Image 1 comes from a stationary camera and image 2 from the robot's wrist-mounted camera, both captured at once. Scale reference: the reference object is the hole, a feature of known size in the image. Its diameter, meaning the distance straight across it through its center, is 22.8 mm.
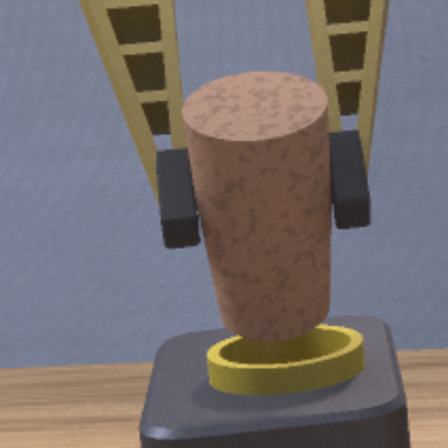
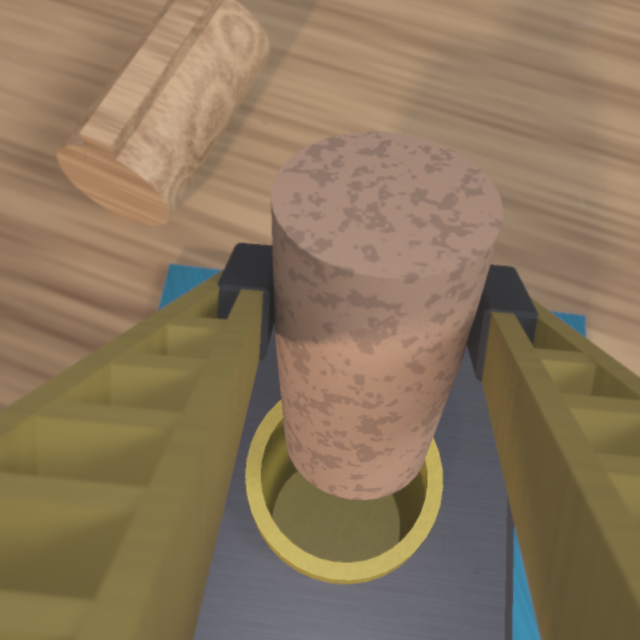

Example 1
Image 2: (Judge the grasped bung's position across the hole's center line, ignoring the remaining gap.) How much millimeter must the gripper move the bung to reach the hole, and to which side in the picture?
1 mm to the left

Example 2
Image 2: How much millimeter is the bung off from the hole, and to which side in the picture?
1 mm to the right

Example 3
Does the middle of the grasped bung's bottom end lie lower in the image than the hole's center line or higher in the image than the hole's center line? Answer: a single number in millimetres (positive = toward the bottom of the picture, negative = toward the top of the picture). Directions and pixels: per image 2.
-3

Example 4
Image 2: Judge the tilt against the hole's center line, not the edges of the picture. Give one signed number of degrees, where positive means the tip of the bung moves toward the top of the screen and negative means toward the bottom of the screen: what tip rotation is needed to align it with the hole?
21

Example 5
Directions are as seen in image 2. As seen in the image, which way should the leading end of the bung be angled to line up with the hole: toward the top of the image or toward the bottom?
top
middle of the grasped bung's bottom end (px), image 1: [275, 309]
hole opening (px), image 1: [285, 345]
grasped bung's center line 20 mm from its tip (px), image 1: [265, 210]
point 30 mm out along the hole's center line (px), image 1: [268, 176]
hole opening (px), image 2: [344, 473]
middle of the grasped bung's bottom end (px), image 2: [356, 435]
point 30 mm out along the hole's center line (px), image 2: [354, 409]
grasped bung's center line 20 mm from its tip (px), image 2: [369, 332]
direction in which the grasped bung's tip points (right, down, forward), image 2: [-0.04, 0.77, 0.64]
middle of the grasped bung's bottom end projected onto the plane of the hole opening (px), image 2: [353, 449]
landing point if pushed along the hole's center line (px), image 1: [279, 351]

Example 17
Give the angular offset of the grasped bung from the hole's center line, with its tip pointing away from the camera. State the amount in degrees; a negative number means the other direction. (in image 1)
+21

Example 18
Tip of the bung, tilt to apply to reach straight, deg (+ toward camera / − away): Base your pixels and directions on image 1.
21°
